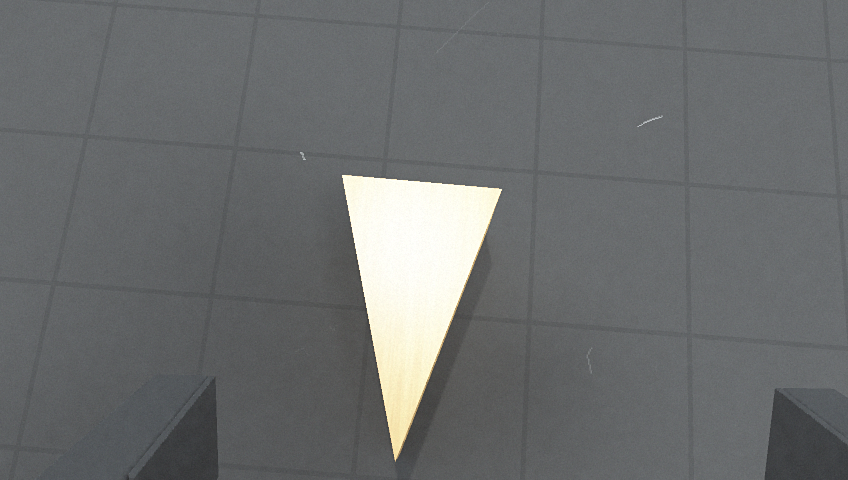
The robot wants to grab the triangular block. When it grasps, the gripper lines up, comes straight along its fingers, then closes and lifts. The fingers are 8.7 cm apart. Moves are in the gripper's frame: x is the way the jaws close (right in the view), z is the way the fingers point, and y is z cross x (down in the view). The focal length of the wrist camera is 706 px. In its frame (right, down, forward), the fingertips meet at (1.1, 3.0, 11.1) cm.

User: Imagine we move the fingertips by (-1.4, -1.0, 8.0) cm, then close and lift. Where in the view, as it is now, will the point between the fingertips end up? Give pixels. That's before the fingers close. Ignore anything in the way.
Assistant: (413, 263)

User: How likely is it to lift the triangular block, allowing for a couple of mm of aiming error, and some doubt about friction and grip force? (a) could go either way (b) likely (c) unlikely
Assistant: b

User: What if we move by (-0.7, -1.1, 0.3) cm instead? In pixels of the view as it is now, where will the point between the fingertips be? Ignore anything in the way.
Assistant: (451, 361)

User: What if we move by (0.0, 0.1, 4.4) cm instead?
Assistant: (473, 350)
